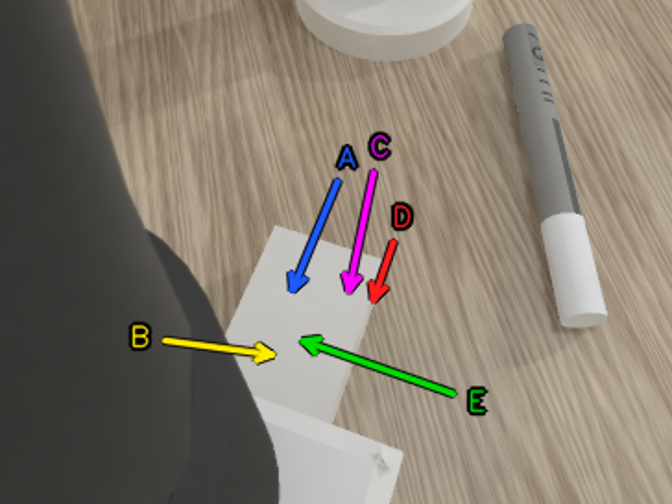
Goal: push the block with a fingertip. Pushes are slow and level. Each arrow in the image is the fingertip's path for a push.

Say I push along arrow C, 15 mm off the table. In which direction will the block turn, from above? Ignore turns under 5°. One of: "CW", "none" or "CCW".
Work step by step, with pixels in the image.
The push goes from (373, 171) to (349, 290).
In the image, it goes mostly down.
The center of mass is at (297, 335).
The push's line passes right of the center of mass.
Pushing down, right of the center of mass, turns it clockwise.
Answer: CW
